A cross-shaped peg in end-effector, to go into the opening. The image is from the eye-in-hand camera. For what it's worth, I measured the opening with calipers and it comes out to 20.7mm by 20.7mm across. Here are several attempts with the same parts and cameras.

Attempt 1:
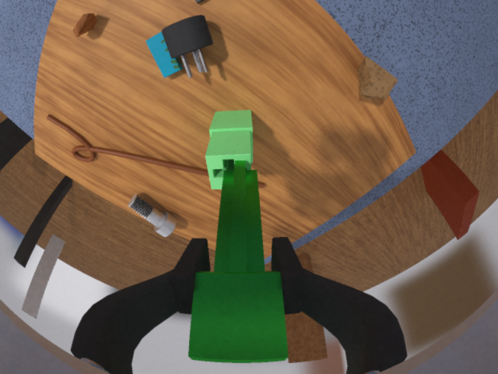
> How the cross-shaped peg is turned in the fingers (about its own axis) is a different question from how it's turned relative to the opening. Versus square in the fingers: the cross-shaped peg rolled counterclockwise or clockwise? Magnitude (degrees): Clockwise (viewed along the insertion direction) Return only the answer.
0 deg

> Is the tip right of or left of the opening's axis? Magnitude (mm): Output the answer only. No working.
right, 6.8 mm

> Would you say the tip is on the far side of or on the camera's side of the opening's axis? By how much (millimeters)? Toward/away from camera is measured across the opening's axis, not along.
camera's side, 0.7 mm

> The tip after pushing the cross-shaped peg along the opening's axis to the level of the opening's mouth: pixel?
[240, 172]

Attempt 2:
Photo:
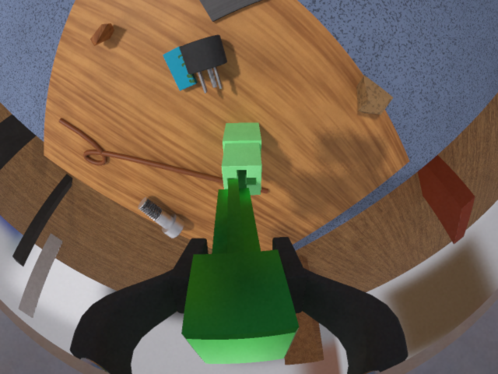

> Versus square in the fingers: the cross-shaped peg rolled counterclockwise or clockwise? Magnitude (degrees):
counterclockwise, 1 deg

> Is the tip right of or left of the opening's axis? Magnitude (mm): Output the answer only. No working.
left, 5.5 mm

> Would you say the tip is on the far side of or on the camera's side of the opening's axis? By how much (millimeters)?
camera's side, 0.1 mm

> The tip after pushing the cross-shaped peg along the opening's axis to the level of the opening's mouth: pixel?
[234, 181]

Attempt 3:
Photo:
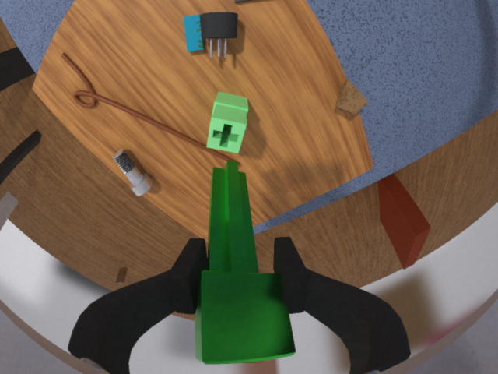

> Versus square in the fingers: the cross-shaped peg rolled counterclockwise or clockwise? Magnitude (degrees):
clockwise, 18 deg

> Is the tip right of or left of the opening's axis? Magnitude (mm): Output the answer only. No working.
right, 4.2 mm

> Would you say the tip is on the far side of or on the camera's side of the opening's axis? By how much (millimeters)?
far side, 2.7 mm

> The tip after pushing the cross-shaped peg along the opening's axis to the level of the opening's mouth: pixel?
[230, 139]

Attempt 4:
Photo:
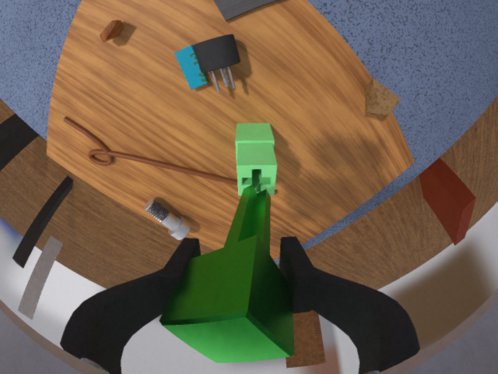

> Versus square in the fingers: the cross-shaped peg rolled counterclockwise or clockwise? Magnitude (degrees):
counterclockwise, 28 deg

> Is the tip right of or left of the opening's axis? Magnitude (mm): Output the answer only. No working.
left, 2.1 mm

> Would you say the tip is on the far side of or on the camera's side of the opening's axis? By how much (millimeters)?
far side, 5.1 mm

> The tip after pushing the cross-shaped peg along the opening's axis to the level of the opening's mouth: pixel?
[254, 187]

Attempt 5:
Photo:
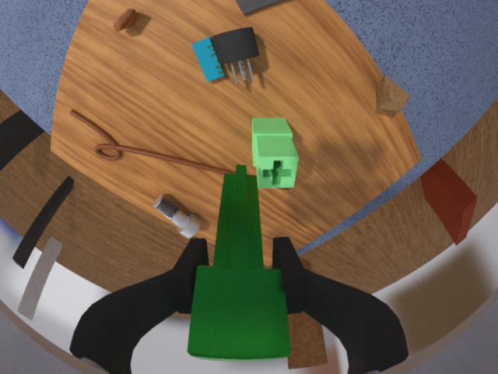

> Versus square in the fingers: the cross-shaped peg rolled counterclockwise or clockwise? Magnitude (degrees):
clockwise, 6 deg

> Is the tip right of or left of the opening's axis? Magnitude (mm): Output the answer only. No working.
left, 25.2 mm

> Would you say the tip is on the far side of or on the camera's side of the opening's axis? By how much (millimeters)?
camera's side, 8.0 mm

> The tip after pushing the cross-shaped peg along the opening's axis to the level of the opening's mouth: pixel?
[240, 167]

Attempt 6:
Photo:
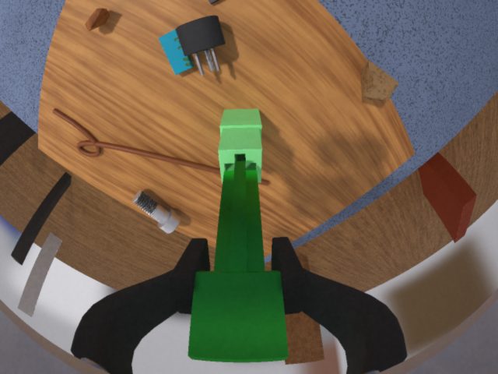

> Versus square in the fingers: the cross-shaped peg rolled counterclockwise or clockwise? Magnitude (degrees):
0 deg

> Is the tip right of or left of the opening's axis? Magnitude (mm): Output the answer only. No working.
0.0 mm

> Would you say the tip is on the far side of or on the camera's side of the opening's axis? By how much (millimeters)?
0.0 mm

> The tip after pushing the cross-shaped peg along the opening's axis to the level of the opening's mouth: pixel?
[240, 167]

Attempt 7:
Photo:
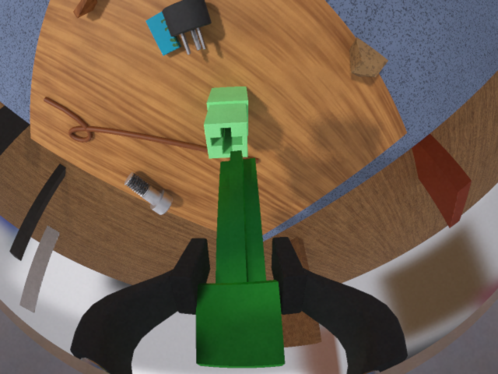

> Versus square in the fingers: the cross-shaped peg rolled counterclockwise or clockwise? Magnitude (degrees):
counterclockwise, 6 deg

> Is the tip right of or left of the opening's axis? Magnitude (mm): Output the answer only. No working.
right, 7.5 mm

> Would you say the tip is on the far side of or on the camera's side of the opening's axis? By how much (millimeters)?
far side, 2.1 mm

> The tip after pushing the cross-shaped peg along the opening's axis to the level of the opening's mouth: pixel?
[238, 144]

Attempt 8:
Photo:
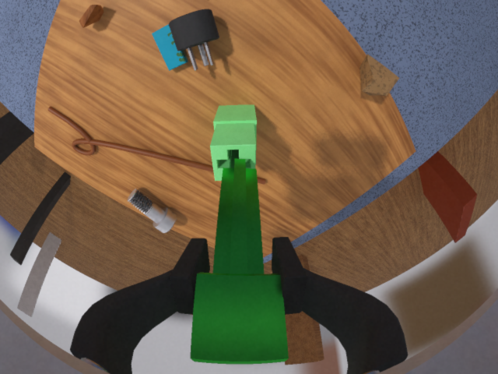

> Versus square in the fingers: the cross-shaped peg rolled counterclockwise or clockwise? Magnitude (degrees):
clockwise, 4 deg

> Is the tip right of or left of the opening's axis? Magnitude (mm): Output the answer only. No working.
right, 3.7 mm

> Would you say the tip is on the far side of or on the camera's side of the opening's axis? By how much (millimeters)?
far side, 2.7 mm

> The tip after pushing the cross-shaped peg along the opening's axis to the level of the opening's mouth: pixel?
[239, 167]
